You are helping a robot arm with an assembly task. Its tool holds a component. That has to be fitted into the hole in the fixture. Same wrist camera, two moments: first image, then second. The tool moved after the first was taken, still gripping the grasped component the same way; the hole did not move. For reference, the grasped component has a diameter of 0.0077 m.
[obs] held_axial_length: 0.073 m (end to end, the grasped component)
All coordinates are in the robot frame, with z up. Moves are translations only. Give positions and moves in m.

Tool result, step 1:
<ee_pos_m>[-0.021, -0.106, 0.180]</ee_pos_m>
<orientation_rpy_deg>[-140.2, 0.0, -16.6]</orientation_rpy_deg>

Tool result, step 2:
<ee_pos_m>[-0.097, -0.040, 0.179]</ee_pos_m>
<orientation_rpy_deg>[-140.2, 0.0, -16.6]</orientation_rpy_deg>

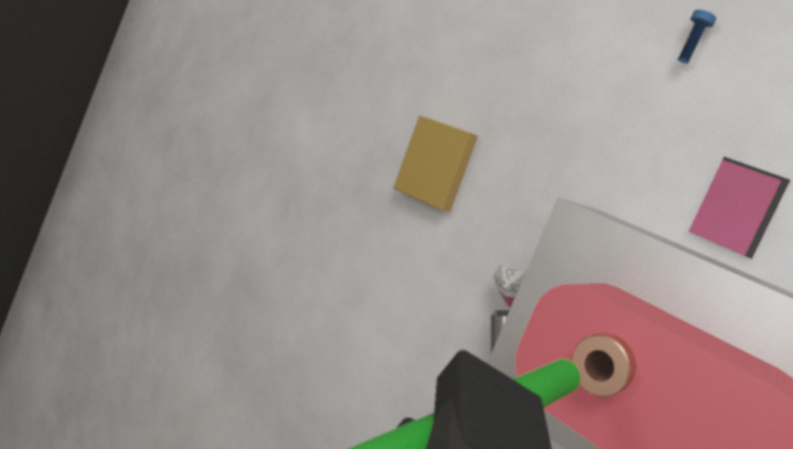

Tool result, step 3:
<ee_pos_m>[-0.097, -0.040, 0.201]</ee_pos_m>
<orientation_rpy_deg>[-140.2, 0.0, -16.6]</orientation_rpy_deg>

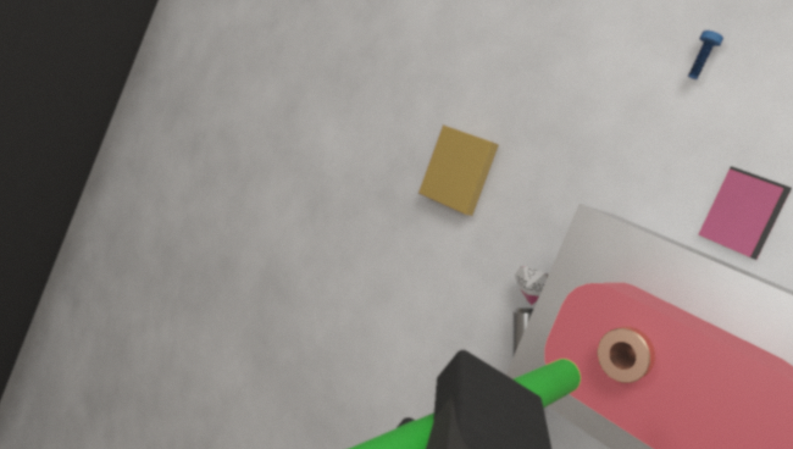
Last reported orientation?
[-140.2, 0.0, -16.6]
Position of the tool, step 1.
[-0.021, -0.106, 0.180]
